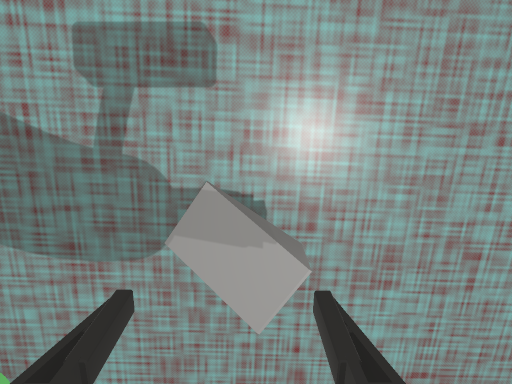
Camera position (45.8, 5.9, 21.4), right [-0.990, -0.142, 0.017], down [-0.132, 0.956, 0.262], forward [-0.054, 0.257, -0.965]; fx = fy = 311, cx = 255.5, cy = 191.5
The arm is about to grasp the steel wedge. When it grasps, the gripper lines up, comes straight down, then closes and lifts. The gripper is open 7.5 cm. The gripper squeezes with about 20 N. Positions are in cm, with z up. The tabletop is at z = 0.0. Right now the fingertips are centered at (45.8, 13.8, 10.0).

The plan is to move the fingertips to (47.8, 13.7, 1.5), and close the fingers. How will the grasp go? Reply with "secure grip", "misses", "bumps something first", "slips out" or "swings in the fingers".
bumps something first
